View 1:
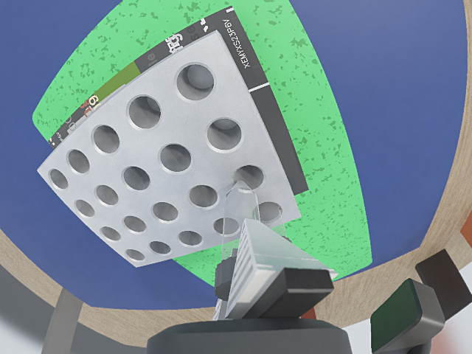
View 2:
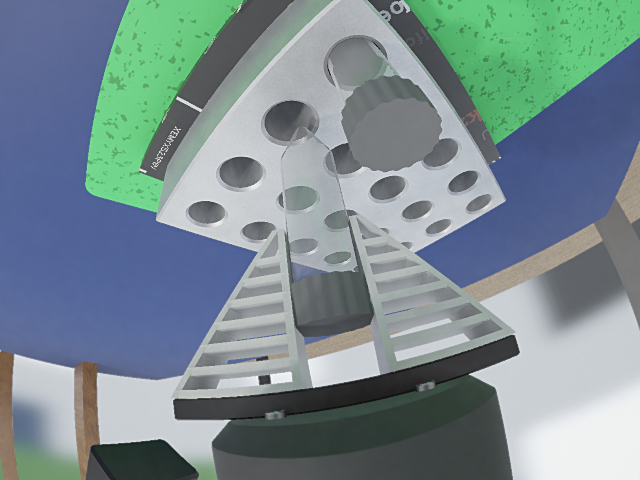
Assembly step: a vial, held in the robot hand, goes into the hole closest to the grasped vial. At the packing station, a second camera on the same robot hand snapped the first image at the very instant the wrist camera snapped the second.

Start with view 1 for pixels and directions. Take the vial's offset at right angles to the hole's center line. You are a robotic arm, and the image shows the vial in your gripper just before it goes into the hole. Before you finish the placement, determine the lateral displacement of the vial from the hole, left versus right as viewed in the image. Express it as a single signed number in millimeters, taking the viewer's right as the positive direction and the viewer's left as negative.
-5.5 mm
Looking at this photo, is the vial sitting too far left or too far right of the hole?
It's sitting too far left.
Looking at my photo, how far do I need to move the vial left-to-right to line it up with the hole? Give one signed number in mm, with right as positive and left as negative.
+5.5 mm
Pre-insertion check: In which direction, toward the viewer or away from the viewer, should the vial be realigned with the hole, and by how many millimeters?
Toward the viewer, 2.2 mm
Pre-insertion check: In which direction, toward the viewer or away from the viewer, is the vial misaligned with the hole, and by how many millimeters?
Away from the viewer, 2.2 mm
